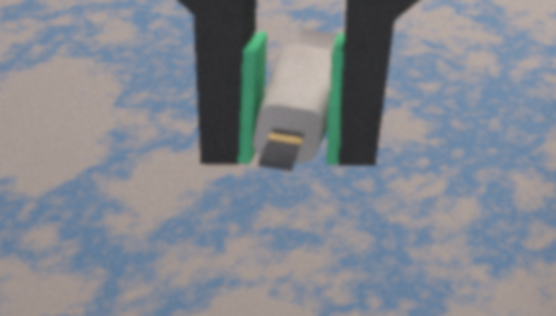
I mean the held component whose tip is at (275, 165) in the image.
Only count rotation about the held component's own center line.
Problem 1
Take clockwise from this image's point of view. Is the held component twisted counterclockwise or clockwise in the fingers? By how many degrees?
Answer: 8.7° clockwise
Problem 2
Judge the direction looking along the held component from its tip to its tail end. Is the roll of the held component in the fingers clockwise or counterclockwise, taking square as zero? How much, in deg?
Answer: 8.7° clockwise
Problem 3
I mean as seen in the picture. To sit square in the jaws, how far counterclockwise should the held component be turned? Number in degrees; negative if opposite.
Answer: 8.7
